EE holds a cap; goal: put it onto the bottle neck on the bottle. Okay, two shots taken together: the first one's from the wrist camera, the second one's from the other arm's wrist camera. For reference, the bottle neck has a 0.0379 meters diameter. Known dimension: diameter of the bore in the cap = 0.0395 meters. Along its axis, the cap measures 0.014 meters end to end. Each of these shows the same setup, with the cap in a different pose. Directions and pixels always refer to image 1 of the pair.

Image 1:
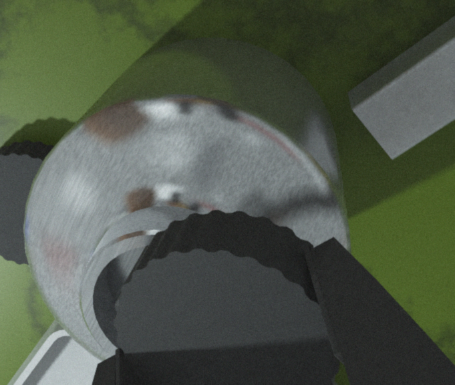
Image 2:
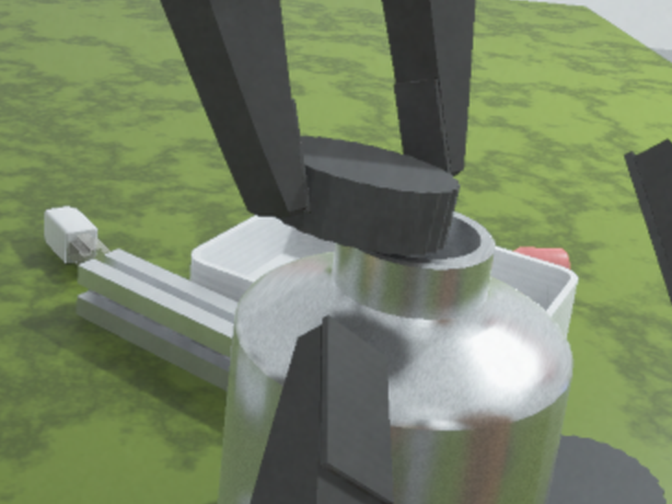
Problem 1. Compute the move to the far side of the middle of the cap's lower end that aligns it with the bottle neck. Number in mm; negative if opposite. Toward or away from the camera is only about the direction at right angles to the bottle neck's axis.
9.4
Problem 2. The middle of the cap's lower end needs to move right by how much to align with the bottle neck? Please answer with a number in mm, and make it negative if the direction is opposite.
-14.9
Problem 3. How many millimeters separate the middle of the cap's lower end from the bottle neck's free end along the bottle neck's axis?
4.3 mm

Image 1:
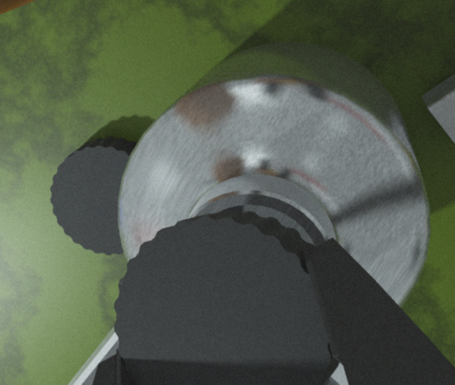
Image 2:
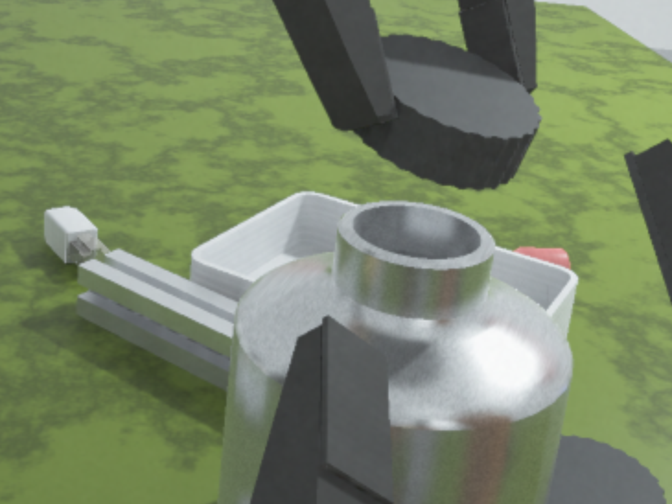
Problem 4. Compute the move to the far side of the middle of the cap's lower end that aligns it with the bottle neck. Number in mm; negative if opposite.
0.1
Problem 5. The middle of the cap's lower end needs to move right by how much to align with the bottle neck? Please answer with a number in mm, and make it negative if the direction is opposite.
-0.1
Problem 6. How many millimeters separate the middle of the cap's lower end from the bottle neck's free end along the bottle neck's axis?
24.8 mm

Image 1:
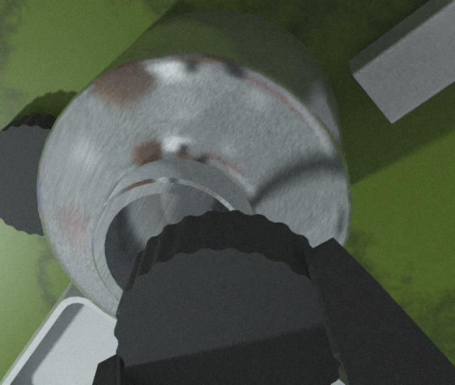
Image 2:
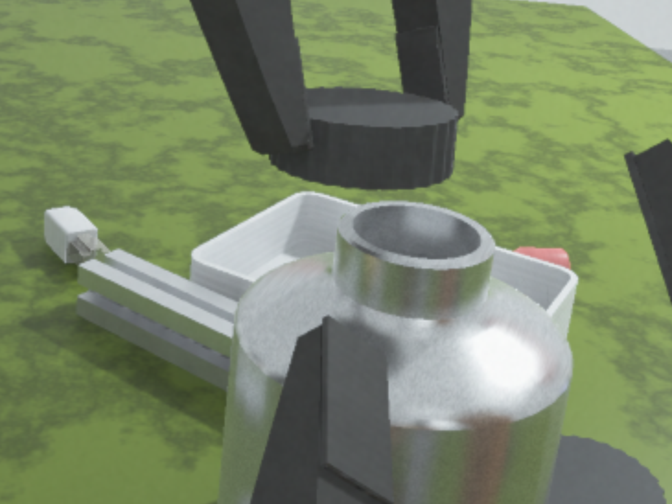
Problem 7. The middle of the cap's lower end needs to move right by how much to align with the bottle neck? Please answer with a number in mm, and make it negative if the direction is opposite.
-15.2
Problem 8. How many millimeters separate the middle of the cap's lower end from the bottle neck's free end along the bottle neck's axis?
15.5 mm

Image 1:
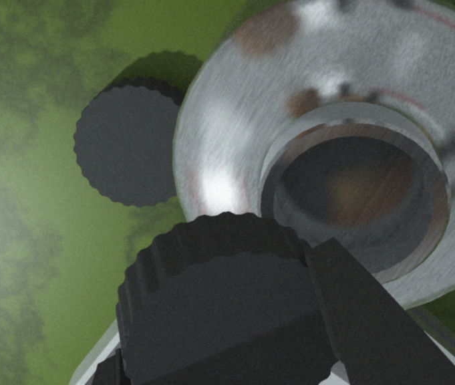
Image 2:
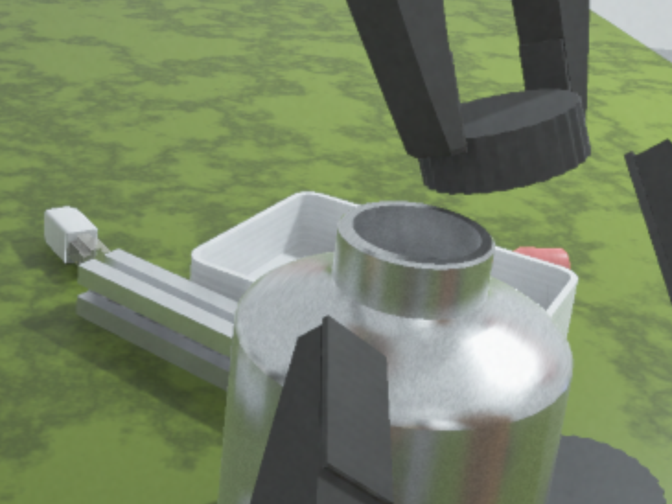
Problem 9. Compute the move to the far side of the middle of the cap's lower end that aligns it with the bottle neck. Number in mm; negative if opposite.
-17.6
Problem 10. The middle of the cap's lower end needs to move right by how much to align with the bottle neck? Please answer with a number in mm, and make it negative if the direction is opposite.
25.0
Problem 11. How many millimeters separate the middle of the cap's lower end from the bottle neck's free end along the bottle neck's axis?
12.0 mm

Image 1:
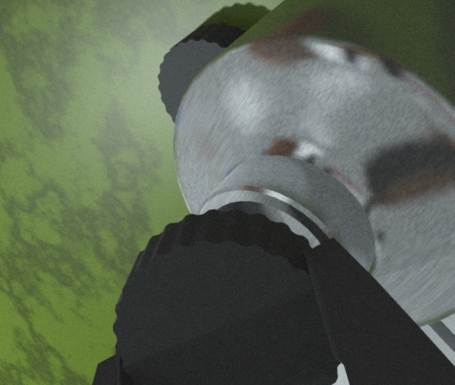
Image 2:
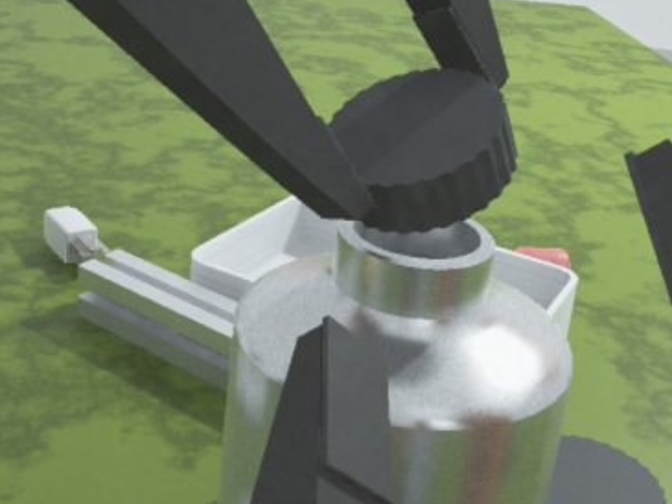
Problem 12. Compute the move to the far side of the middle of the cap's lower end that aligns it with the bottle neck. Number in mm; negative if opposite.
0.0
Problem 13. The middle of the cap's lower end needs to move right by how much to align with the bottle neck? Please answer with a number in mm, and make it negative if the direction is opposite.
0.2
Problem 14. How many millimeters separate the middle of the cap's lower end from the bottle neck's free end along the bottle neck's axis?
15.7 mm

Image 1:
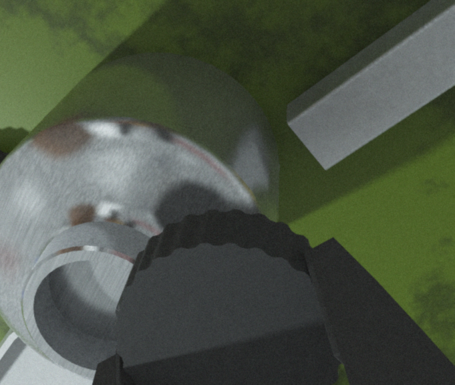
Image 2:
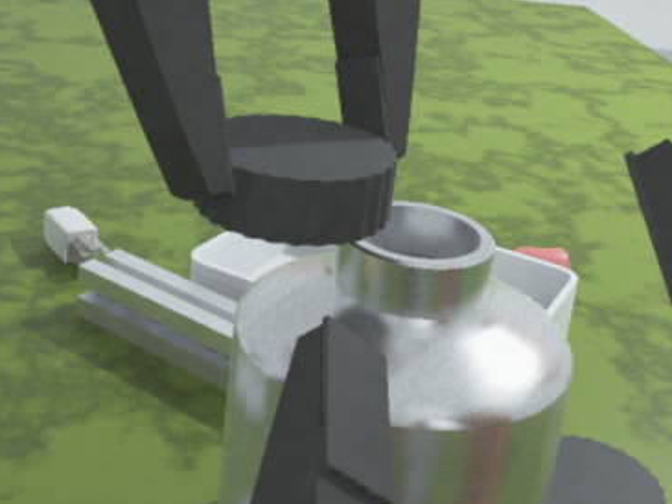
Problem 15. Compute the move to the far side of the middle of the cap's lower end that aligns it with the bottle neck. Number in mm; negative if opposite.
21.4
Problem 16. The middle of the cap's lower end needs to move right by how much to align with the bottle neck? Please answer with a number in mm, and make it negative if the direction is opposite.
-27.5
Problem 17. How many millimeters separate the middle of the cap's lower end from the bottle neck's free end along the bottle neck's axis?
10.4 mm
